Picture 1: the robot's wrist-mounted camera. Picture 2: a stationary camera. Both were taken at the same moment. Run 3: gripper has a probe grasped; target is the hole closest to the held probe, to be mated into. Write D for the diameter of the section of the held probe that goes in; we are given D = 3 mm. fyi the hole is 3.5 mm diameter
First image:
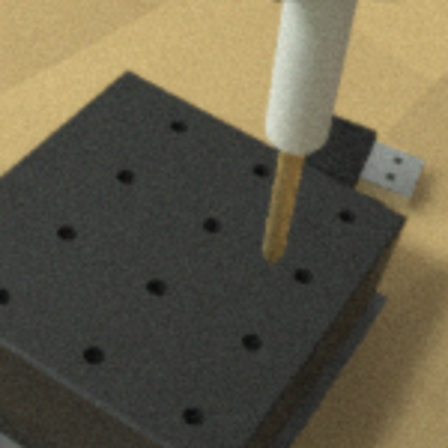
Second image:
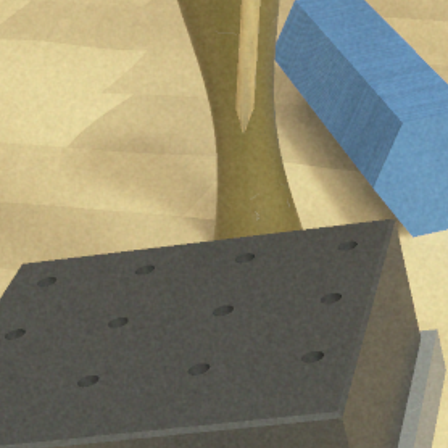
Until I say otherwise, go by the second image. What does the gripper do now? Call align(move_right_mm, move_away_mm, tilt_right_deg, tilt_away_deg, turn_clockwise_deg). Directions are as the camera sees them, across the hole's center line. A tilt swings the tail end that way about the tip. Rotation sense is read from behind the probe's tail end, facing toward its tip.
align(-4.9, 1.6, -15, 4, 0)
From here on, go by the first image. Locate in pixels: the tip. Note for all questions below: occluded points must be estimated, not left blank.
[270, 264]
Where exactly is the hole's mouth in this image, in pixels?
[252, 342]
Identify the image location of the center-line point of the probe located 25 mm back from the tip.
[289, 170]
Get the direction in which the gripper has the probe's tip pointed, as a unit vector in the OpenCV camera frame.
[0.01, 0.65, 0.76]
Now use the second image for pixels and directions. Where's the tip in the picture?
[243, 132]
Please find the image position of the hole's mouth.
[245, 258]
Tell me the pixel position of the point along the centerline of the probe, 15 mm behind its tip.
[248, 49]
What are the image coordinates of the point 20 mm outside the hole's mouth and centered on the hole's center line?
[219, 153]
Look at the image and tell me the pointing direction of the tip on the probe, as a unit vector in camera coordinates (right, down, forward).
[-0.07, 0.93, 0.37]
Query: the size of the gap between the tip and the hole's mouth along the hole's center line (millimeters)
23
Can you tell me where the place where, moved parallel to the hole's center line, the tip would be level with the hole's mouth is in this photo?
[273, 255]
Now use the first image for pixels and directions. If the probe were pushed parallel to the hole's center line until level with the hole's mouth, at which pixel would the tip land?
[236, 362]
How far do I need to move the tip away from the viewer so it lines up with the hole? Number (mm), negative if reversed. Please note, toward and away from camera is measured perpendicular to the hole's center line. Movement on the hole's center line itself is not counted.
5
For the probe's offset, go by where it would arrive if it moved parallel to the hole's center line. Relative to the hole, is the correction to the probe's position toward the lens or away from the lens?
Away from the lens
